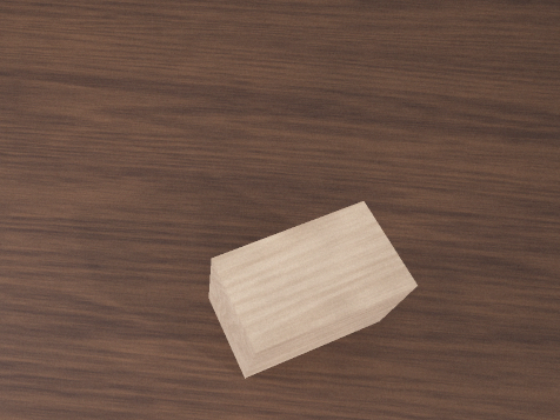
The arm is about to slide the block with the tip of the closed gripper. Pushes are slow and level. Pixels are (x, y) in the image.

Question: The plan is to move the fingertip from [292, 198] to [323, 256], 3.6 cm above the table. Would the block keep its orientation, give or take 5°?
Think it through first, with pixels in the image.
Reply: In the image, it goes mostly down.
The center of mass is at [302, 292].
The push's line passes right of the center of mass.
Pushing down, right of the center of mass, turns it clockwise.
Answer: No
